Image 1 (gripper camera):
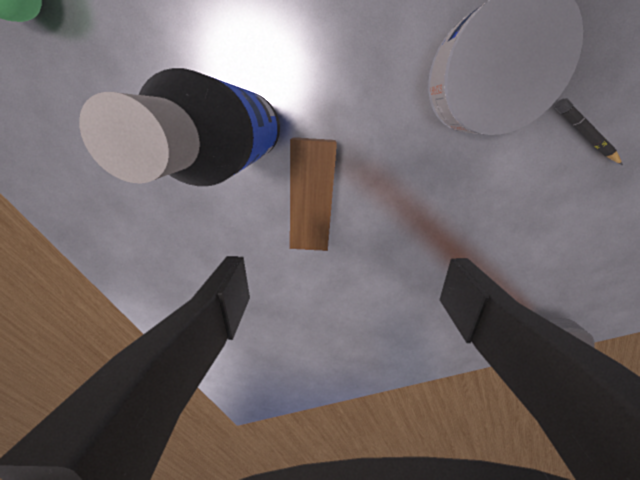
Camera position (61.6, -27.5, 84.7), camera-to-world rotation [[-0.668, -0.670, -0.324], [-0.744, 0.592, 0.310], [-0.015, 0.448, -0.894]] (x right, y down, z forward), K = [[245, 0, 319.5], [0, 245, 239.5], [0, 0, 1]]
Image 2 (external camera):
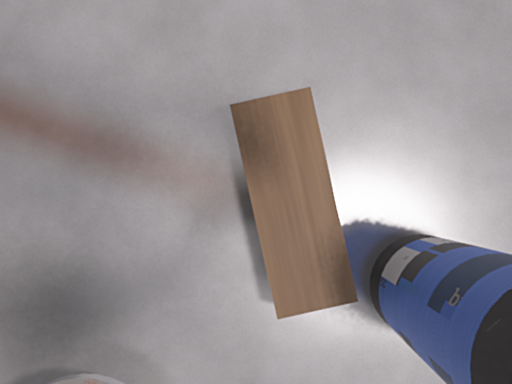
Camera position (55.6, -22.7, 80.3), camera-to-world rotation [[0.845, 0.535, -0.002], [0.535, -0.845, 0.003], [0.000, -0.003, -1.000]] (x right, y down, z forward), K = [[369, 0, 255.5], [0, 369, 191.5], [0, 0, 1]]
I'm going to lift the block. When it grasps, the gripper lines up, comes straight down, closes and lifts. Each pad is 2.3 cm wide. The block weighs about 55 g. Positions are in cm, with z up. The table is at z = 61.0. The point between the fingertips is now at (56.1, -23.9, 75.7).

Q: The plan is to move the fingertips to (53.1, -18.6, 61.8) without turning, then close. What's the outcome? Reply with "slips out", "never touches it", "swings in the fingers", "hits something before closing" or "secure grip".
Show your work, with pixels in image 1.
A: Open fingertips: (273, 246) and (356, 247)
Their height above the table: 0.8 cm
Way in: clear.
The fingers overlap it by 1.6 cm from their tips.
Width at the pads: 3.7 cm
Once gripped, the pads press on it head-on.
Weight: about 55 g
Center of mass: (311, 197), 4.9 cm horizontally from the middle of where it's gripped
The pads can hold that.
Answer: secure grip
